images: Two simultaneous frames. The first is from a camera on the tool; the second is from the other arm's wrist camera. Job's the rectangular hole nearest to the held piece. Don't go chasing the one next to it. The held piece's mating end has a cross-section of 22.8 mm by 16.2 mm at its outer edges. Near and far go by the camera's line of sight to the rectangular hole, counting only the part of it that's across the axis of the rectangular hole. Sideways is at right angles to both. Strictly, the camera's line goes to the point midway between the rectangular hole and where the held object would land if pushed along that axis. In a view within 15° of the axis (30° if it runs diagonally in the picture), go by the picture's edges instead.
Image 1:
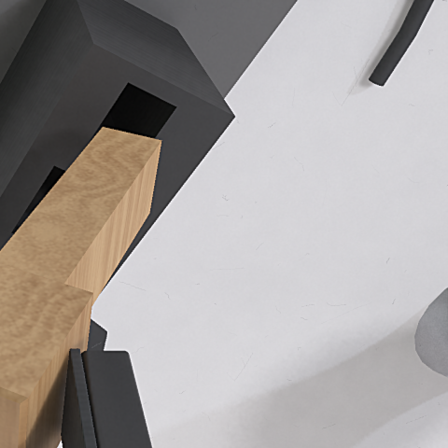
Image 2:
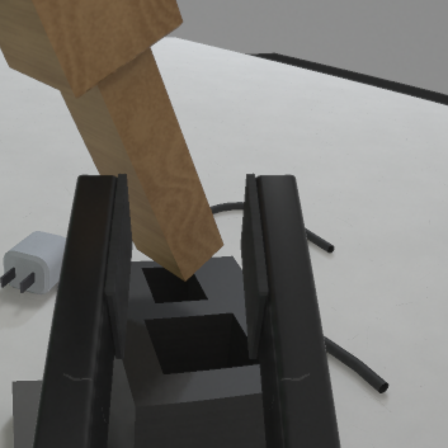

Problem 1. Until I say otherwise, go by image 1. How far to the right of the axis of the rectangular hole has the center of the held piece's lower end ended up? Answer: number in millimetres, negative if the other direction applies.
-4.3
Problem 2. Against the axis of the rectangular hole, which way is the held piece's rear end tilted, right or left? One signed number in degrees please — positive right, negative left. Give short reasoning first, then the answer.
Leading end at (128, 168)
50 mm back along its center line: (56, 269)
If it were straight, that would be at (167, 278)
The difference has a component of 100.3 px left
At about 4.47 px/mm, that's 100.3 / 4.47 = 22.4 mm
Its rear end leans asin(22.4 / 50) = 27° that way, so its leading end points right
Final answer: -27
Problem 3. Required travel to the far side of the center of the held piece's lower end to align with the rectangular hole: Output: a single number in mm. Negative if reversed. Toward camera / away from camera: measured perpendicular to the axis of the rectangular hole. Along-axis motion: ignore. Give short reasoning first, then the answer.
Image 1: leading end at (128, 168), rectangular hole at (129, 128)
Image 2: leading end at (180, 250), rectangular hole at (173, 283)
Let g be the gap along the axis, d the offset away from image 1's camera, and s the offset to the right in image 1
s ≈ -4.3 mm
In image 1 it looks 10.0 mm out along the axis: 0.48 g + 0.88 d + 0.02 s = 10.0
In image 2 it looks 10.2 mm out along the axis: 0.87 g - 0.2 d + 0.44 s = 10.2
Solving: g = 14.7 mm, d = 3.4 mm
Final answer: -3.4
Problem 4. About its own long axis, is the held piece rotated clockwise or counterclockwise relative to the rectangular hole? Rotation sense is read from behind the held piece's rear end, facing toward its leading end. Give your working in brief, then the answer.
Across its leading end, its midline runs from (104, 162) to (152, 174)
Matched to the rectangular hole, that would run from (107, 153) to (148, 183)
So it's rolled about 27° counterclockwise
Final answer: Counterclockwise
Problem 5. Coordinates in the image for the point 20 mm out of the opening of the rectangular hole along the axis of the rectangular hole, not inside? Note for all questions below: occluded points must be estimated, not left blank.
(143, 162)
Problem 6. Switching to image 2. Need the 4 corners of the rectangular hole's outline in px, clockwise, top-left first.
(141, 268), (189, 265), (208, 299), (155, 303)
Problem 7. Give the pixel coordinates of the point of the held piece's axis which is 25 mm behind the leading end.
(154, 190)
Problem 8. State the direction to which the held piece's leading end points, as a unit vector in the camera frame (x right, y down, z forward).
[0.28, 0.80, 0.54]
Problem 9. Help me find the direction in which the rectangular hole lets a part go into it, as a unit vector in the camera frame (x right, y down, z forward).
[-0.06, 0.97, 0.23]
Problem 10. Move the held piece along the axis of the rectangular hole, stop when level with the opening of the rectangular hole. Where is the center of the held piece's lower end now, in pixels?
(177, 291)
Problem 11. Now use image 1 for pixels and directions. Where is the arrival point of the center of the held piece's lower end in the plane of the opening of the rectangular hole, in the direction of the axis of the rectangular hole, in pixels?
(119, 144)
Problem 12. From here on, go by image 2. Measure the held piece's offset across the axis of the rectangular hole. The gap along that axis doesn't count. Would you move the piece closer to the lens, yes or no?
No
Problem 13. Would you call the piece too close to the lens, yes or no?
Yes
